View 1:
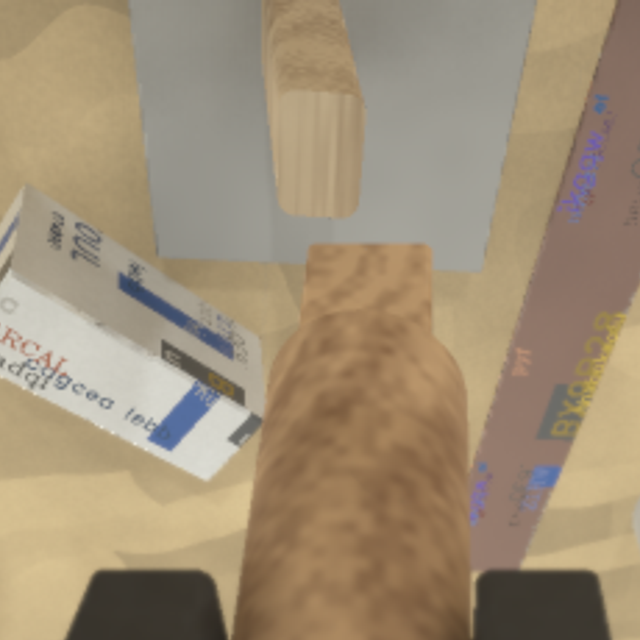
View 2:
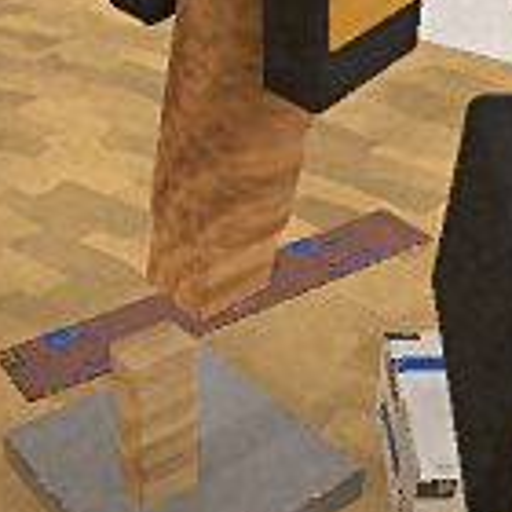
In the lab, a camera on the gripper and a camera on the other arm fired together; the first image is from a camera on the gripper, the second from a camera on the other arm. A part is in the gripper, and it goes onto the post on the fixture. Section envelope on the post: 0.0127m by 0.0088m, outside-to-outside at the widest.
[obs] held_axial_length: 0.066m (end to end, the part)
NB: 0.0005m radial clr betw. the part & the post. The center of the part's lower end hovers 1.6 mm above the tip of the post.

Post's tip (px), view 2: (152, 344)
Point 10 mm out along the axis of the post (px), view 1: (329, 209)

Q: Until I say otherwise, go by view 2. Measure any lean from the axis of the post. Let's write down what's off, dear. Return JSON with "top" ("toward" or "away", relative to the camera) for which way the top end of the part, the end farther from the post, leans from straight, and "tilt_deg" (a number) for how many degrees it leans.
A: {"top": "toward", "tilt_deg": 5}
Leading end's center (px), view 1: (374, 309)
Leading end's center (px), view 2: (207, 282)
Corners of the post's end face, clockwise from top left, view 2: (104, 345), (168, 318), (199, 342), (134, 372)
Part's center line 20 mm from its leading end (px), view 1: (367, 431)

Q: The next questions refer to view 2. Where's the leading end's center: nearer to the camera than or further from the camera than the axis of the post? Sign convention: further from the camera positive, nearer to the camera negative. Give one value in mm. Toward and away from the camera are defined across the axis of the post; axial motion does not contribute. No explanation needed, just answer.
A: 15

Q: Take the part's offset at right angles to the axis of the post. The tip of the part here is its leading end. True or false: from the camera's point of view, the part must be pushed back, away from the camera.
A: False
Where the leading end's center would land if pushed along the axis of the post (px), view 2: (207, 290)

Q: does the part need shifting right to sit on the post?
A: no

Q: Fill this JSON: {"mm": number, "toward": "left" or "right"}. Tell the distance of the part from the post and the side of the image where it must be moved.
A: {"mm": 10, "toward": "left"}
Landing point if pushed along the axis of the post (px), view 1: (372, 301)

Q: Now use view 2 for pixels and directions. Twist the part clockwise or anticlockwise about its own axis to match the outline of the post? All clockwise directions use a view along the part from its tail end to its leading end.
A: Clockwise
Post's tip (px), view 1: (320, 157)
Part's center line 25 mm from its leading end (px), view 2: (229, 160)

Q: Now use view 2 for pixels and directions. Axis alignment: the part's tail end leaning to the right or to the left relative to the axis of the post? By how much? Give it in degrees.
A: 9° right
